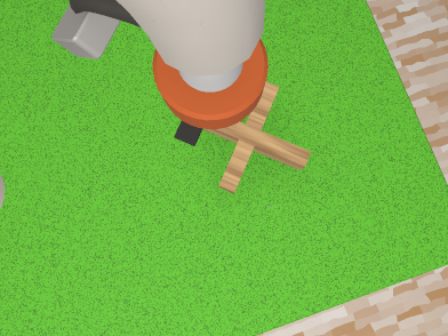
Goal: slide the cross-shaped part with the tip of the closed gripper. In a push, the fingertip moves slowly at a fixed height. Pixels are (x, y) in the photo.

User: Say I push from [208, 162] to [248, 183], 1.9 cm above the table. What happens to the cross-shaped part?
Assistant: It slides, and turns counterclockwise by about 30° (seen from above).
